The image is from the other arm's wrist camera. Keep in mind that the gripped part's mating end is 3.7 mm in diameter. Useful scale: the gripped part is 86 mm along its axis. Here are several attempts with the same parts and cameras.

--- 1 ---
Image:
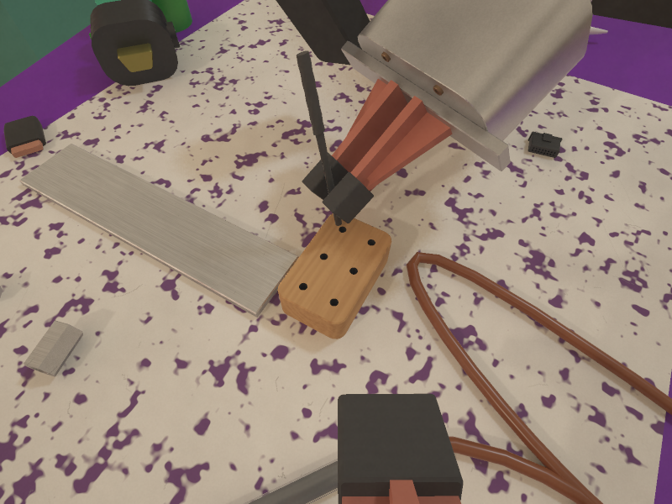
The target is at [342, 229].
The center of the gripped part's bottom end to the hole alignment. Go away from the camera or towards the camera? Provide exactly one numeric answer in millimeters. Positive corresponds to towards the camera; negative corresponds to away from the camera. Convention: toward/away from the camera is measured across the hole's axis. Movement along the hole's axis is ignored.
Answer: 2.5
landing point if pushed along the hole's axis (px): [338, 225]

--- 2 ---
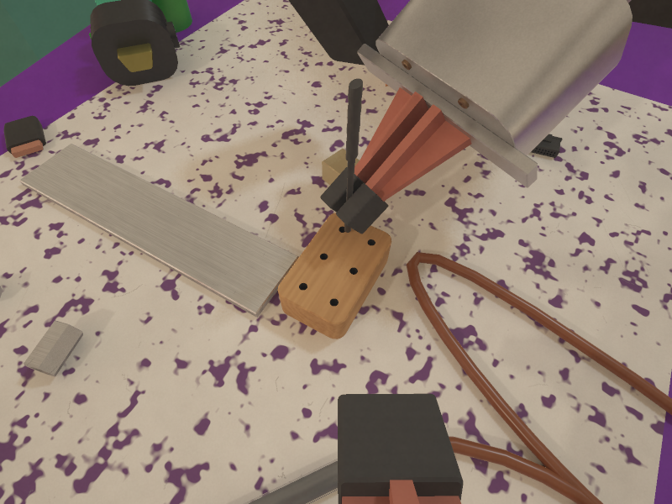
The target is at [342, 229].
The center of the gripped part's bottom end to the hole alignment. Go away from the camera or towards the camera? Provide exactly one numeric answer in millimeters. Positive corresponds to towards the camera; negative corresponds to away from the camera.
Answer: -1.8
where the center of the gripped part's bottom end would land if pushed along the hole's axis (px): [347, 232]

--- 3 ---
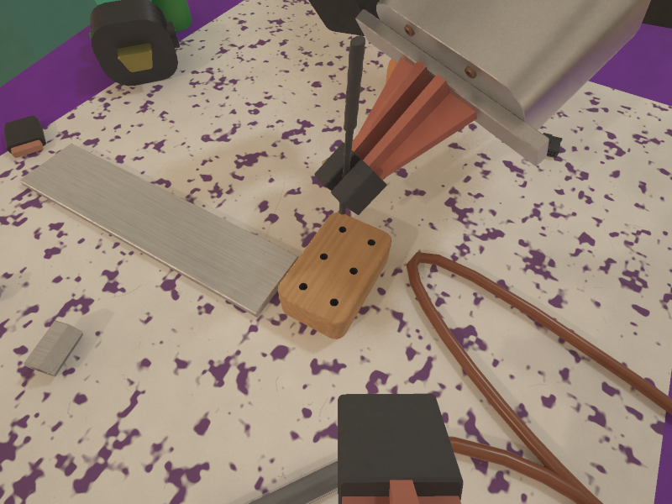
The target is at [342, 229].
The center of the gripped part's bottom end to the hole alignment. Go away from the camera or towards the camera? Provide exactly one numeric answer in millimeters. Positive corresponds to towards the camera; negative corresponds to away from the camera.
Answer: -1.4
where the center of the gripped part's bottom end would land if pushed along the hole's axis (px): [341, 231]

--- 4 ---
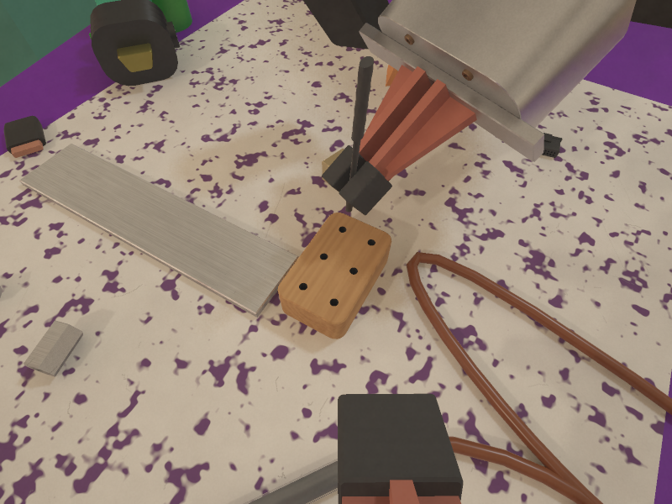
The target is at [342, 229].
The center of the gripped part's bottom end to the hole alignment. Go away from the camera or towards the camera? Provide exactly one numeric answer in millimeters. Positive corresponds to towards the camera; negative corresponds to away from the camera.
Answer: 5.7
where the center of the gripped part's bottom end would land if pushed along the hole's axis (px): [348, 221]

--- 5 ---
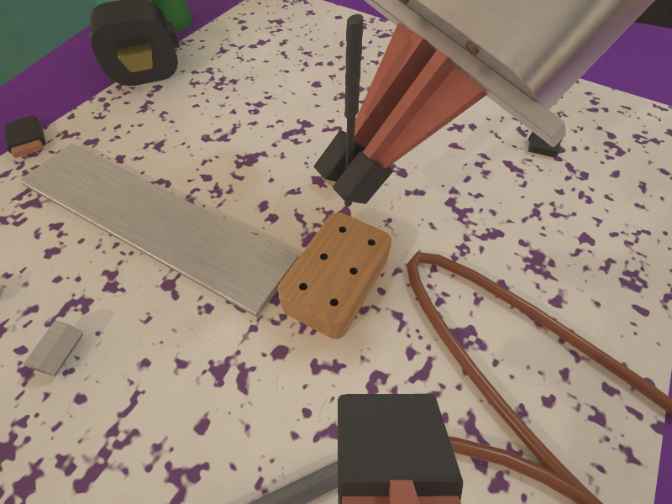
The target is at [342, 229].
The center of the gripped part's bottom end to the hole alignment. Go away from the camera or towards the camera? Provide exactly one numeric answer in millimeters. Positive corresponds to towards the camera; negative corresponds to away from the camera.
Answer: -2.6
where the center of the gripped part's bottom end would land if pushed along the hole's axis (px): [346, 233]

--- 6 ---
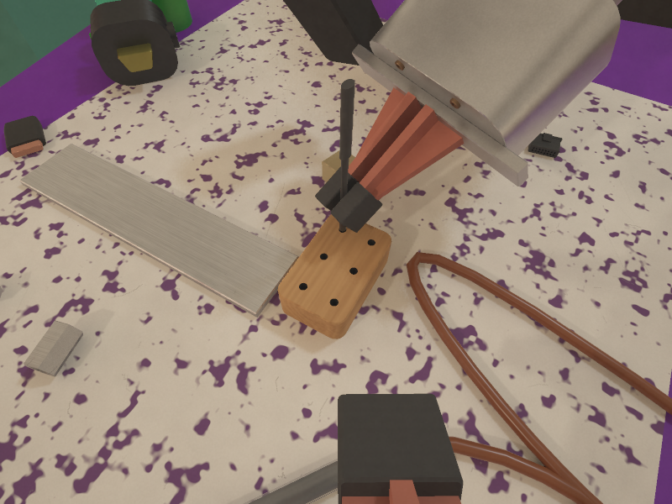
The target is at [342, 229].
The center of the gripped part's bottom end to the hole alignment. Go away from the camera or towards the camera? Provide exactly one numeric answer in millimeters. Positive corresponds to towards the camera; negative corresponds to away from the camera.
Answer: 0.0
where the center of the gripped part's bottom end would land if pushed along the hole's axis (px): [342, 229]

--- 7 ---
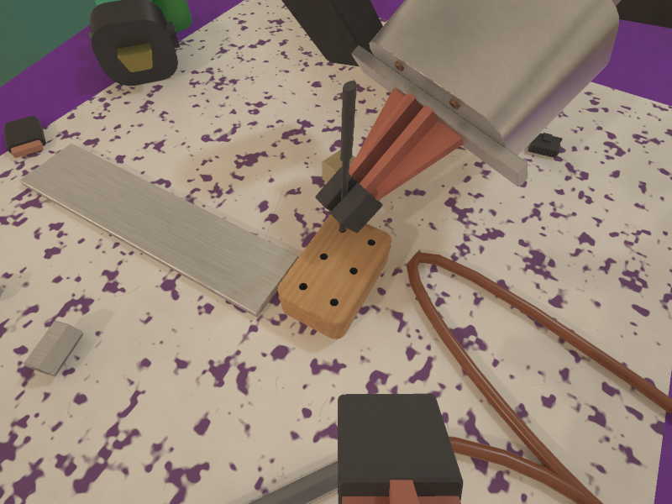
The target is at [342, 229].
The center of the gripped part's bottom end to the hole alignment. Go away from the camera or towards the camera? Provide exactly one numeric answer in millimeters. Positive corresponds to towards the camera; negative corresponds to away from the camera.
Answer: 0.1
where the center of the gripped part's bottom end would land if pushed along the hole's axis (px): [342, 229]
